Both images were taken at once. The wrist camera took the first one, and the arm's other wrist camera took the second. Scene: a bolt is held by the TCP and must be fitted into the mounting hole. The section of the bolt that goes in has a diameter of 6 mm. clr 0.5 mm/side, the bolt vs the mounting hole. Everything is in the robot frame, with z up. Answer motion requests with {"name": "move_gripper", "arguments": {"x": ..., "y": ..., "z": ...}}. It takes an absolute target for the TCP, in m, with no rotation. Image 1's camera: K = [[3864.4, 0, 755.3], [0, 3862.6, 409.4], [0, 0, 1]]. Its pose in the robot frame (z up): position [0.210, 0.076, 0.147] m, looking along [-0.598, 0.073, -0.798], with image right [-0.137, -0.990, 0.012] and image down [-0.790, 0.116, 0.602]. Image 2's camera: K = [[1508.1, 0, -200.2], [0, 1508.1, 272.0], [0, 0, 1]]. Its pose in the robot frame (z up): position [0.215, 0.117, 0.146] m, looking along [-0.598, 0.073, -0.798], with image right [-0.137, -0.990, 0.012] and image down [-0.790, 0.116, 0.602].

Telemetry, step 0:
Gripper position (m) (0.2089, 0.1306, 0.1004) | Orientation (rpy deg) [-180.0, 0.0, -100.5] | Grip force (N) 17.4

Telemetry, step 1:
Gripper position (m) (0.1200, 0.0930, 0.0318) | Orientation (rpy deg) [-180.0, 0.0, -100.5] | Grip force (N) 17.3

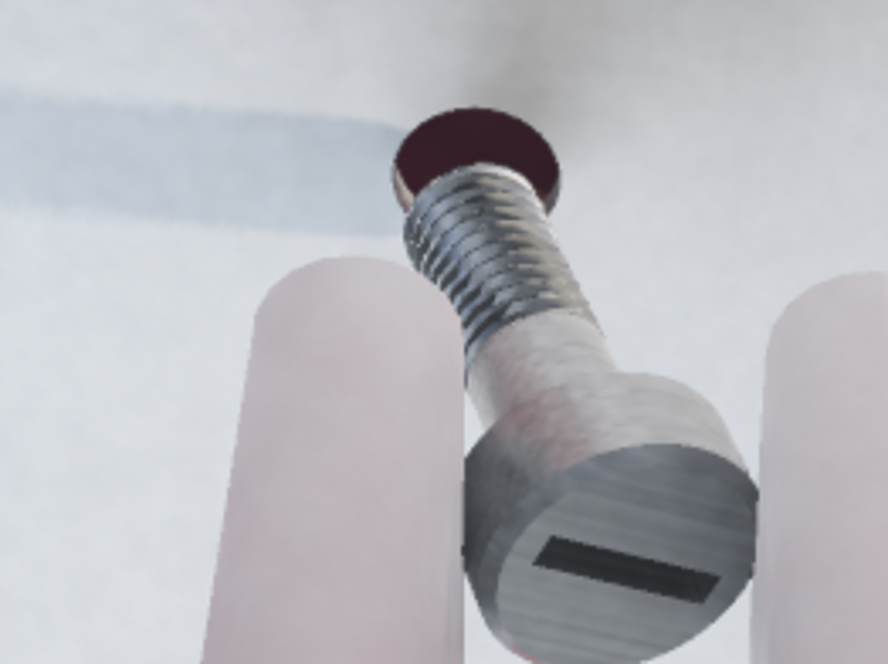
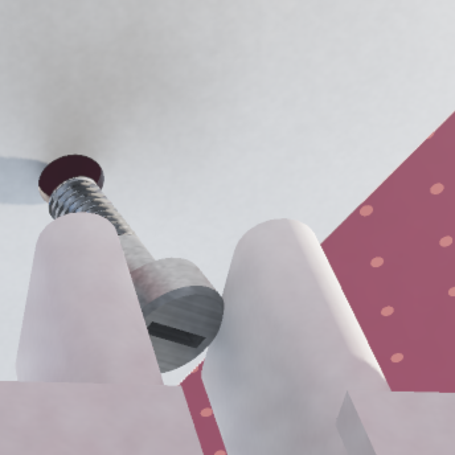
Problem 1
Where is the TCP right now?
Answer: (0.1200, 0.0930, 0.0318)
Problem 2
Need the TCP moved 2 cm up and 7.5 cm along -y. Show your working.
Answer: Now at (0.1200, 0.0930, 0.0318)
Move by (0.0000, -0.0750, 0.0200)
x: 0.1200 + 0.0000 = 0.1200
y: 0.0930 - 0.0750 = 0.0180
z: 0.0318 + 0.0200 = 0.0518
Answer: {"name": "move_gripper", "arguments": {"x": 0.1200, "y": 0.0180, "z": 0.0518}}
